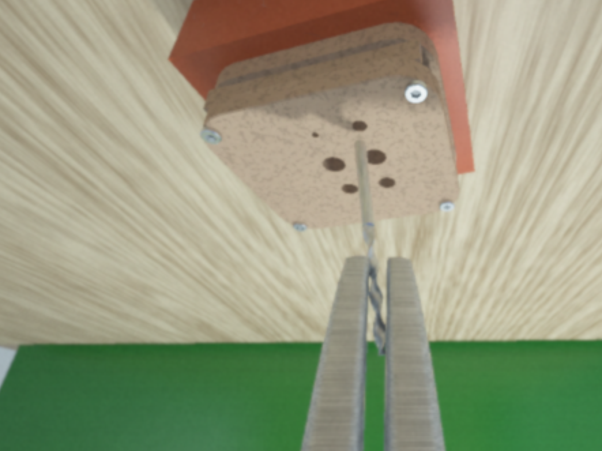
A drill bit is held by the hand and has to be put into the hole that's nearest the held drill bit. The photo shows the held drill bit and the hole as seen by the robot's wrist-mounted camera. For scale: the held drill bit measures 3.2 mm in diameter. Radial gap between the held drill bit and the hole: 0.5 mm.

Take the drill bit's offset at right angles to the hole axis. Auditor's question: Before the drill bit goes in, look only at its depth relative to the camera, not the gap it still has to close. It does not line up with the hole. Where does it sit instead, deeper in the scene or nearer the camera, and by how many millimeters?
Deeper in the scene, 1.8 mm
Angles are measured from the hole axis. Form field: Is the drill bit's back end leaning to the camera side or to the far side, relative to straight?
The back end leans 5.3° to the far side.
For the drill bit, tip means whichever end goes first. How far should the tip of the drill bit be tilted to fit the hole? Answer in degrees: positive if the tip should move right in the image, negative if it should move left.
+7.8°
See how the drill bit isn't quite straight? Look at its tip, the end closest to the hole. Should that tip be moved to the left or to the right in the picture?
Right
